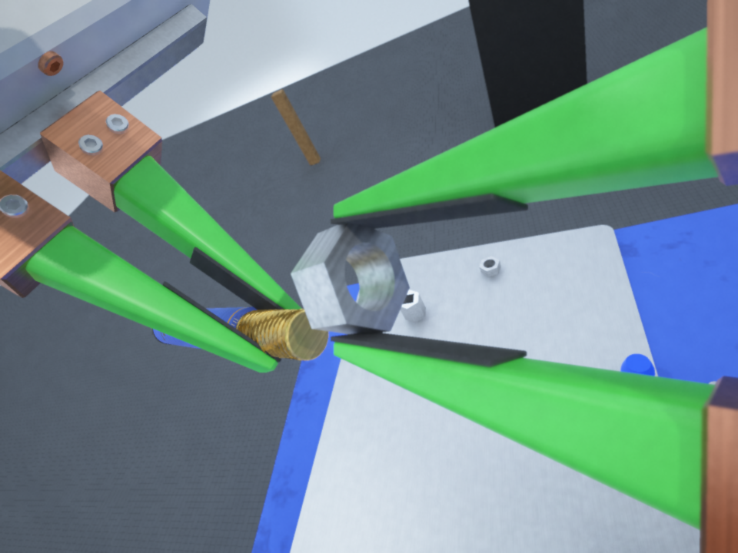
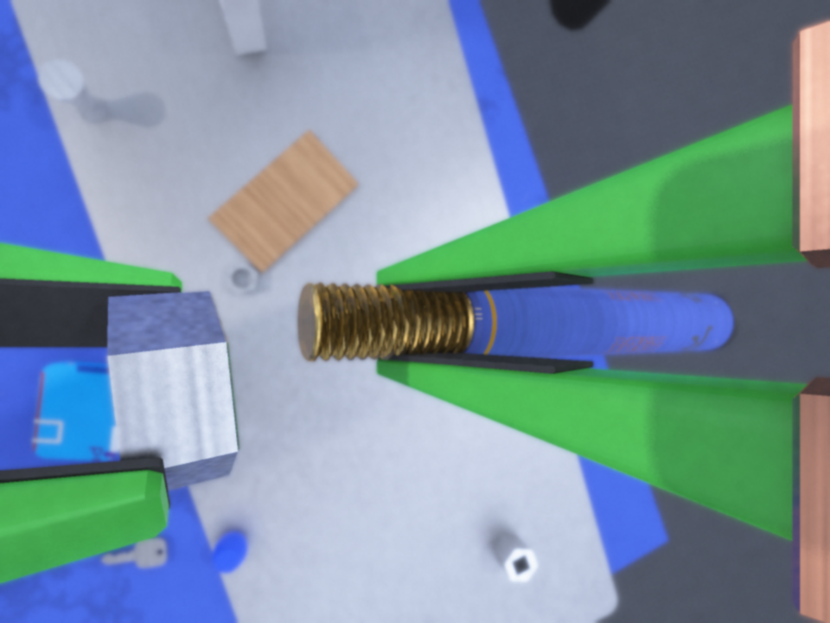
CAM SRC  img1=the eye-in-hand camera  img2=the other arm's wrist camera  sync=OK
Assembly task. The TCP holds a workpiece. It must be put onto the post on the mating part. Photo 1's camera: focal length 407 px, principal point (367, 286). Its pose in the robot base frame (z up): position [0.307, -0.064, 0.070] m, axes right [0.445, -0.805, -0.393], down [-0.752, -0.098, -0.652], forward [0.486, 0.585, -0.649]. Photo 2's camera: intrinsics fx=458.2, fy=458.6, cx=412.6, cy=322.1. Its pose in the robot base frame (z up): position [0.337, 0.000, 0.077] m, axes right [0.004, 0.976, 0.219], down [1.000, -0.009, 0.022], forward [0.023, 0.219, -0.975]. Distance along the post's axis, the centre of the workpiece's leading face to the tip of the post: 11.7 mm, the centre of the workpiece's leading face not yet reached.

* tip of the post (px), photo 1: (309, 334)
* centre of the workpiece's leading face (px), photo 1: (336, 285)
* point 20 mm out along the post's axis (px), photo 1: (369, 338)
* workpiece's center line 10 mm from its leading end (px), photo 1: (370, 276)
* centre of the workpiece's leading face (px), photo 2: (222, 383)
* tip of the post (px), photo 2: (305, 322)
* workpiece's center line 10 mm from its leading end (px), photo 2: (123, 399)
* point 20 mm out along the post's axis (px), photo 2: (146, 321)
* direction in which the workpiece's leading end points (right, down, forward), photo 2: [0.87, -0.10, 0.49]
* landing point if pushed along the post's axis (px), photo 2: (319, 378)
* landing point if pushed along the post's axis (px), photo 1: (303, 288)
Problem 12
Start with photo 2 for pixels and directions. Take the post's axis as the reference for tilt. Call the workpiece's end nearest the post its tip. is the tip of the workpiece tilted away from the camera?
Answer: yes
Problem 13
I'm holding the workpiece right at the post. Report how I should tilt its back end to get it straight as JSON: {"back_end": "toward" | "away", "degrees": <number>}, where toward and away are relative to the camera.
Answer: {"back_end": "away", "degrees": 2}
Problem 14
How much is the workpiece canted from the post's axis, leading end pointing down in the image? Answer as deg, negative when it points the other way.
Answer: -6
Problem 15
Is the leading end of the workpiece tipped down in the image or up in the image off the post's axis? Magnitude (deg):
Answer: 6° up
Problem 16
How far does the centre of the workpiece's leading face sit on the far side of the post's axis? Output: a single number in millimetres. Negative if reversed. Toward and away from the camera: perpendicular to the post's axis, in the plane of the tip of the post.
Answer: -7.2
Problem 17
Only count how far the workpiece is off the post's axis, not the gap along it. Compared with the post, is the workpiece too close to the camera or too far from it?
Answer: Too close
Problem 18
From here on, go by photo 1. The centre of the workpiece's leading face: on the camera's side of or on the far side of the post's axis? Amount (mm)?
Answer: 1.5 mm to the camera's side
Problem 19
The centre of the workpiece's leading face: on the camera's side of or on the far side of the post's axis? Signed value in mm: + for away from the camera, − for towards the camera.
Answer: -1.5
